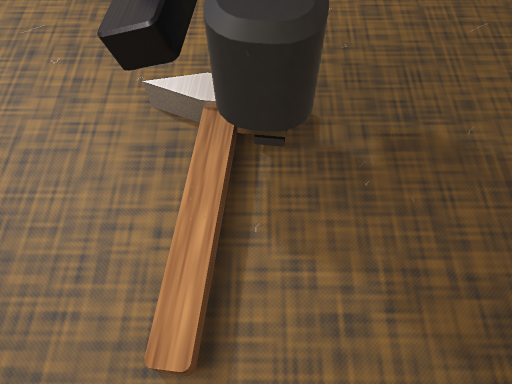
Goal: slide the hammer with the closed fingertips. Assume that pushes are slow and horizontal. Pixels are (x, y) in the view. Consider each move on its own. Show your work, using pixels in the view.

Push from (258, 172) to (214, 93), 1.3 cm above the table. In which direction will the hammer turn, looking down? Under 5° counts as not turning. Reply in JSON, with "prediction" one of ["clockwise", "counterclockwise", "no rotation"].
Center of mass: (226, 111)
Looking along the push, its line passes 0.1 cm left of the center of mass.
The fingertip meets that side 59° from head-on, so it slides along it, and the force ends up left of the center of mass.
That turns it clockwise.
Answer: {"prediction": "clockwise"}

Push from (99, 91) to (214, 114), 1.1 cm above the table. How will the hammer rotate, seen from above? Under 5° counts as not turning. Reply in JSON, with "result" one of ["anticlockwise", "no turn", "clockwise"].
Center of mass: (226, 111)
Looking along the push, its line passes 0.4 cm right of the center of mass.
That leaves almost no lever to turn it.
Answer: {"result": "no turn"}

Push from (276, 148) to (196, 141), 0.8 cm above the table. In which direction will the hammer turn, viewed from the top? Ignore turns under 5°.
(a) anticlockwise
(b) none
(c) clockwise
Center of mass: (226, 111)
Looking along the push, its line passes 2.4 cm left of the center of mass.
Pushing on the left turns it clockwise.
Answer: c

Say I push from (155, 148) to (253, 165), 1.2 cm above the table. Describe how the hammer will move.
Center of mass: (226, 111)
Looking along the push, its line passes 3.9 cm right of the center of mass.
Pushing on the right turns it counterclockwise.
Answer: It slides, and turns counterclockwise by about 45° (seen from above).

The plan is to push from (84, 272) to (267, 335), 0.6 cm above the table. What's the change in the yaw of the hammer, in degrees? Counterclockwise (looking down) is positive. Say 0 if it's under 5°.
Center of mass: (226, 111)
Looking along the push, its line passes 12.7 cm right of the center of mass.
Pushing on the right turns it counterclockwise.
Answer: 26

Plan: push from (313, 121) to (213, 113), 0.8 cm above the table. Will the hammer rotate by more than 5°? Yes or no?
Center of mass: (226, 111)
The line of the push goes through the center of mass.
That leaves almost no lever to turn it.
Answer: No
